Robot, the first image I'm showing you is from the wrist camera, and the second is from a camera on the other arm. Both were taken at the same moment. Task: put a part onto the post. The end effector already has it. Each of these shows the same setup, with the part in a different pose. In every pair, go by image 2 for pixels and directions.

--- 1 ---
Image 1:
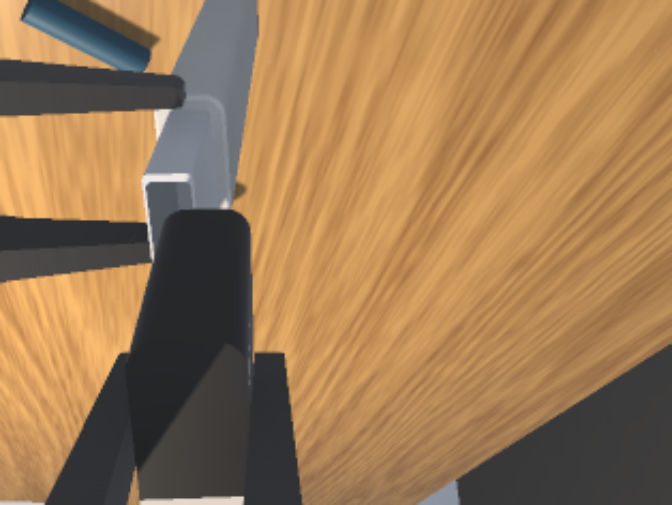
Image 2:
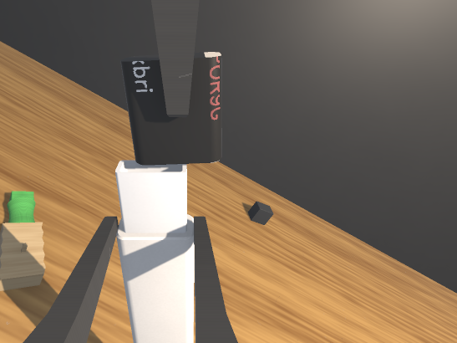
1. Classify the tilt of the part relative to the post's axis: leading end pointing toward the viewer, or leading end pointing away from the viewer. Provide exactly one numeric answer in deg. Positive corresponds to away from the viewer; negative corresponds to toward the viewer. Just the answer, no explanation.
-2.8
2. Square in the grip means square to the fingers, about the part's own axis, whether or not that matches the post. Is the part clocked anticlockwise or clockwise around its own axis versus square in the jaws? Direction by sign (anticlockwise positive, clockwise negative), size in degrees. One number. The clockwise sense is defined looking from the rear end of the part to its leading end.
0.1
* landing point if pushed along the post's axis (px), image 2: (179, 158)

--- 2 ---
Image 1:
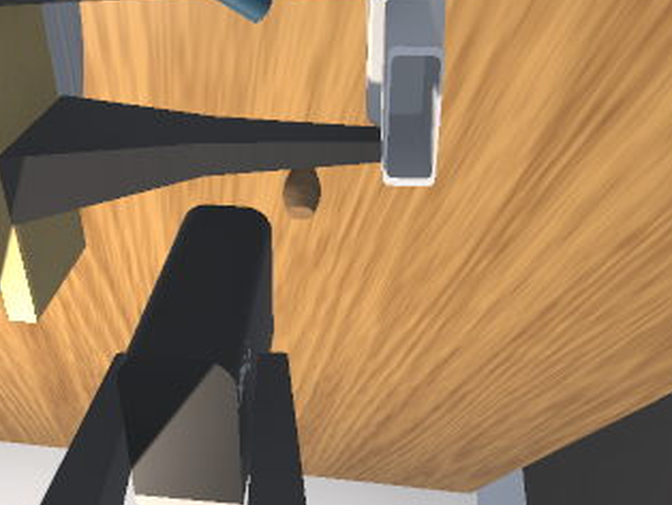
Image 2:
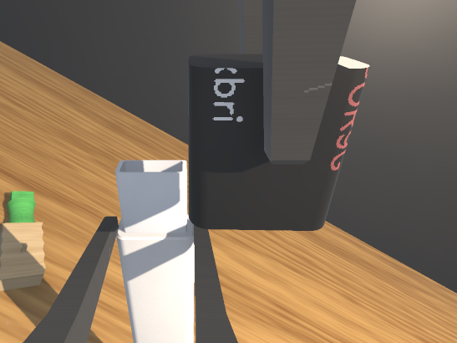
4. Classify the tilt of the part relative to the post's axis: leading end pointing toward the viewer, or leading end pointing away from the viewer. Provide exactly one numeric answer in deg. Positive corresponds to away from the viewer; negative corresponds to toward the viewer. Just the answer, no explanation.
0.0
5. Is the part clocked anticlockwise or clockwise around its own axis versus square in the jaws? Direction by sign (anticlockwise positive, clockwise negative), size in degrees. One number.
0.1
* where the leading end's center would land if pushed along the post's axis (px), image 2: (250, 228)

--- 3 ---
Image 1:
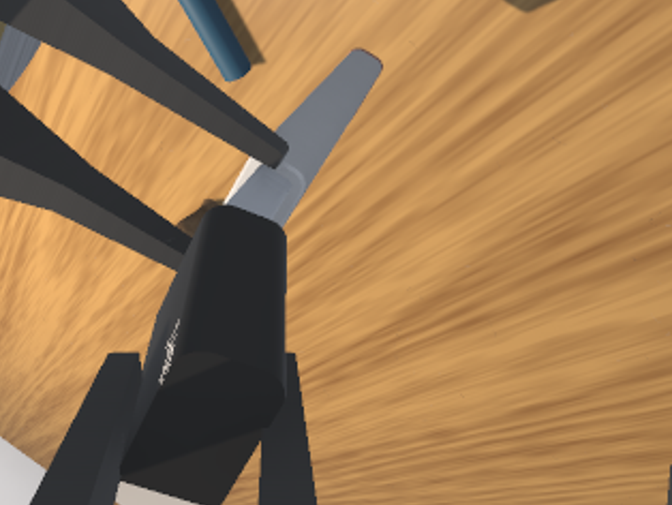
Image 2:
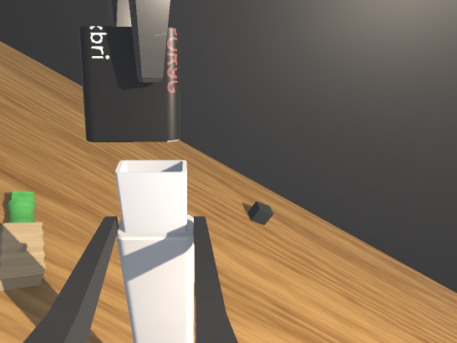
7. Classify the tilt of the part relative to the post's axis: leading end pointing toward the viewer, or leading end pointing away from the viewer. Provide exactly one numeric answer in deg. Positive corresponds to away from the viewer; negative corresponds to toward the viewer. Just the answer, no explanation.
-16.0
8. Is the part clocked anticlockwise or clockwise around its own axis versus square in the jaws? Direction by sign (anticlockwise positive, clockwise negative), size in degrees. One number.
-24.5
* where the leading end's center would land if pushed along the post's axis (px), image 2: (137, 161)

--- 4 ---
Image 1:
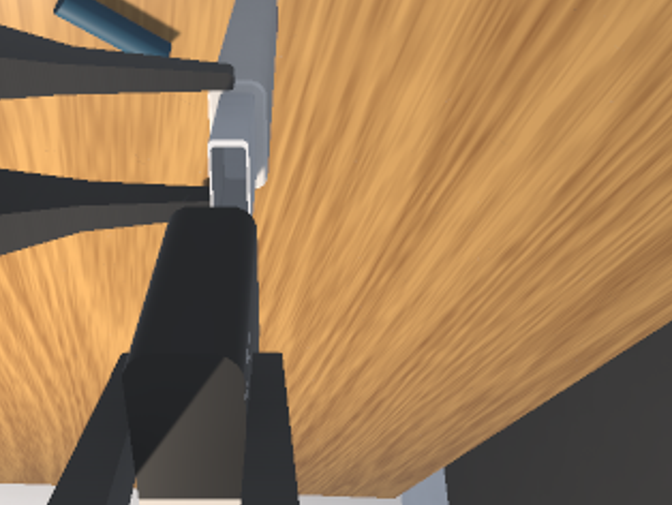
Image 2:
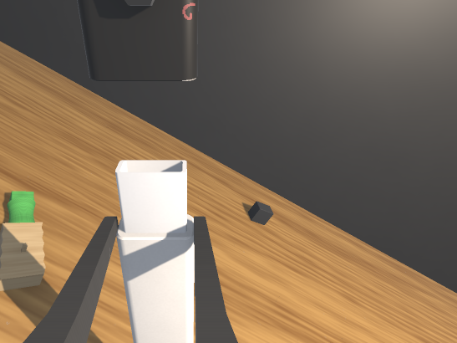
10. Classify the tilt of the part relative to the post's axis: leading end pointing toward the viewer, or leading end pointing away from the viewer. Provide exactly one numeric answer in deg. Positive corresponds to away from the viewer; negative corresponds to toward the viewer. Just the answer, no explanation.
0.0
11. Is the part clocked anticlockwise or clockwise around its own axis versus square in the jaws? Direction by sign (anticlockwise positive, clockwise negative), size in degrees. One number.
0.0
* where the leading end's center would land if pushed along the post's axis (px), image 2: (152, 166)
